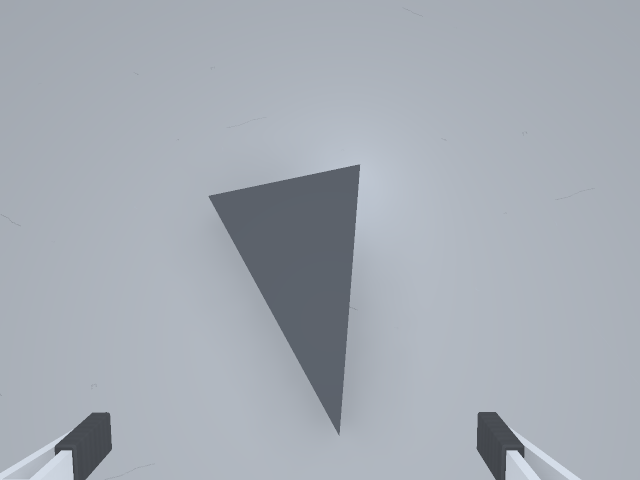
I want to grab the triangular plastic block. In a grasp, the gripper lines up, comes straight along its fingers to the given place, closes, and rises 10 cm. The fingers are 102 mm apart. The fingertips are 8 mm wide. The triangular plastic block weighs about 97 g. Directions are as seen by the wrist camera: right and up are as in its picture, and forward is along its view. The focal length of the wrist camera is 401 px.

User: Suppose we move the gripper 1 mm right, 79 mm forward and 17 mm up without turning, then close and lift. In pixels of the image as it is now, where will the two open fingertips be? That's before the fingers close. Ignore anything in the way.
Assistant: (200, 316) and (414, 315)

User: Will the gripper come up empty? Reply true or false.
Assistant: false

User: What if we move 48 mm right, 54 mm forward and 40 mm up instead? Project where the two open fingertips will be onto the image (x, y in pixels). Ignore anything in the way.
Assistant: (295, 271) and (542, 270)

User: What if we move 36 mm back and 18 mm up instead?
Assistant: (16, 424) and (549, 424)

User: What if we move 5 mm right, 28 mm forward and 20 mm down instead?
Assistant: (167, 449) and (459, 449)

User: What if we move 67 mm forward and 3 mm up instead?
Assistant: (189, 353) and (417, 352)
